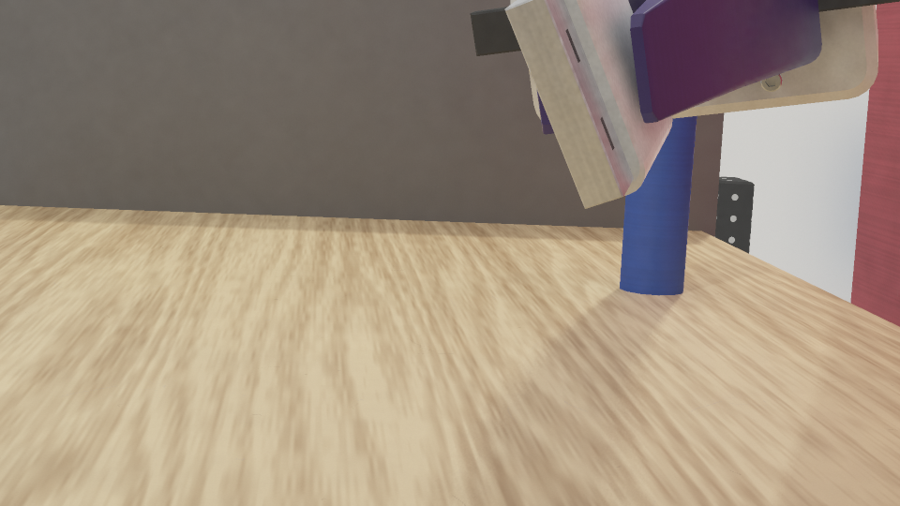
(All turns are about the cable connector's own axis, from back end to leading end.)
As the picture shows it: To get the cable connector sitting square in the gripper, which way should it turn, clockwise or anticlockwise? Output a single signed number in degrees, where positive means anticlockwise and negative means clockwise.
-13
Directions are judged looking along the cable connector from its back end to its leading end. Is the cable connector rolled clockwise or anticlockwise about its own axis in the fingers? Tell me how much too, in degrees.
clockwise, 13 degrees
